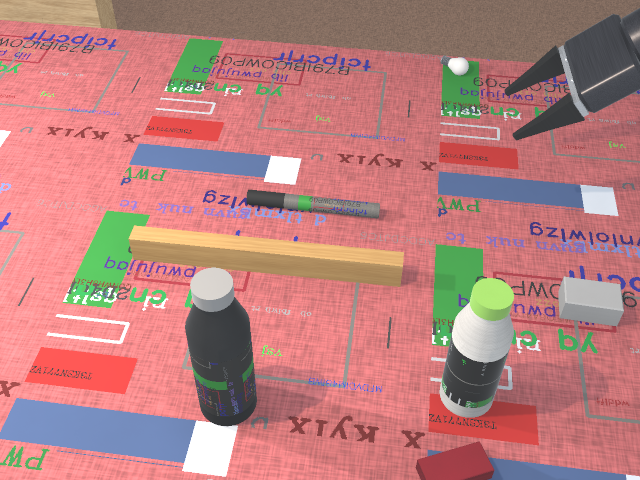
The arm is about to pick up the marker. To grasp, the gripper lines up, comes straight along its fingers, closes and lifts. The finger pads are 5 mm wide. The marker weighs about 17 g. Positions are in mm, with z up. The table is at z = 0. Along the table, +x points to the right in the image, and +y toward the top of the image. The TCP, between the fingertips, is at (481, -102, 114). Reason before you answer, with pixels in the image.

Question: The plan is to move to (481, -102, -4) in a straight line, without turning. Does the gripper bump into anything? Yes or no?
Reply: Path of the gripper's tip: (509, 114) to (489, 203)
Height above the table: 114 mm to -4 mm
After 113 mm, a finger hits the table at (493, 222).
Answer: Yes
